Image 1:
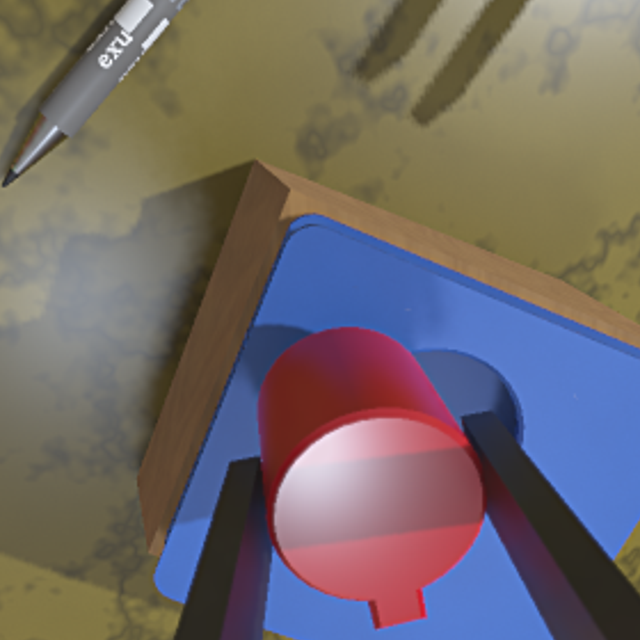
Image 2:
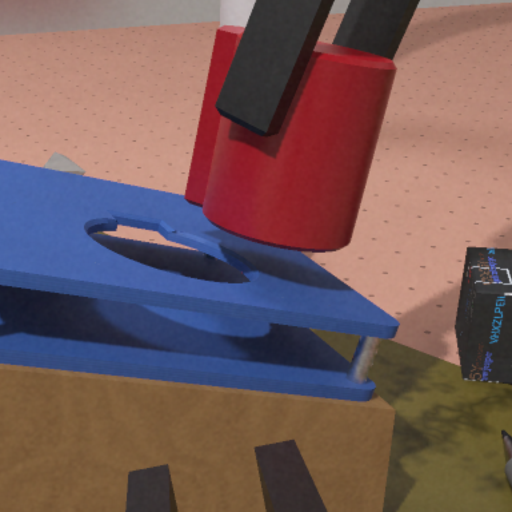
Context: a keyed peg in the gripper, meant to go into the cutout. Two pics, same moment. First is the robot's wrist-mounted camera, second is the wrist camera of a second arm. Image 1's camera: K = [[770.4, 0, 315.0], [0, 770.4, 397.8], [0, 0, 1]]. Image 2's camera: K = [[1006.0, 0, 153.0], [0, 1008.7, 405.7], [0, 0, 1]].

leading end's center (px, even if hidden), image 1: (343, 407)
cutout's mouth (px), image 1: (430, 437)
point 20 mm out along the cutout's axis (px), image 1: (445, 476)
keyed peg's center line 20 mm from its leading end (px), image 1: (357, 449)
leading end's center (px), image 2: (275, 229)
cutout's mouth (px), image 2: (172, 249)
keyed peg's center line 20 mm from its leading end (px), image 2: (294, 148)
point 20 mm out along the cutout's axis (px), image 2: (194, 168)
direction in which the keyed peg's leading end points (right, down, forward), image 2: [-0.18, 0.89, 0.42]
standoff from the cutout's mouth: 10.1 mm
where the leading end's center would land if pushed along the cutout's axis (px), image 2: (262, 267)
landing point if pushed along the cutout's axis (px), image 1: (340, 390)
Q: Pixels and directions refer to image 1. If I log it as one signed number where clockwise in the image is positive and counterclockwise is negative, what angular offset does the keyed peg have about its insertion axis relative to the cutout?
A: -34°
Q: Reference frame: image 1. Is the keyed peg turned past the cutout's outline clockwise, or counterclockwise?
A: counterclockwise
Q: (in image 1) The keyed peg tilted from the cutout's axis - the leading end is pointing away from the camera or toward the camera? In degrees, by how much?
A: toward, 3°
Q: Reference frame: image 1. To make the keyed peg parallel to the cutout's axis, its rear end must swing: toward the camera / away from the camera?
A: toward
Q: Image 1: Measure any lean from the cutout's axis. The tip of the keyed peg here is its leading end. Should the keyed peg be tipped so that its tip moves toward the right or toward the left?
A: Its tip should move toward the right.
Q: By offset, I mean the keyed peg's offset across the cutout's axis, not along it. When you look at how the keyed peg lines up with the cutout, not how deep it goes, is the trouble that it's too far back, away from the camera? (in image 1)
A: No
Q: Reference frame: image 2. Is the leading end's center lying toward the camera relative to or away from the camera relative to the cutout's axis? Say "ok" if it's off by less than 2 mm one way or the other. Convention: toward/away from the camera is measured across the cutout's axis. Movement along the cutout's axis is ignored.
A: away
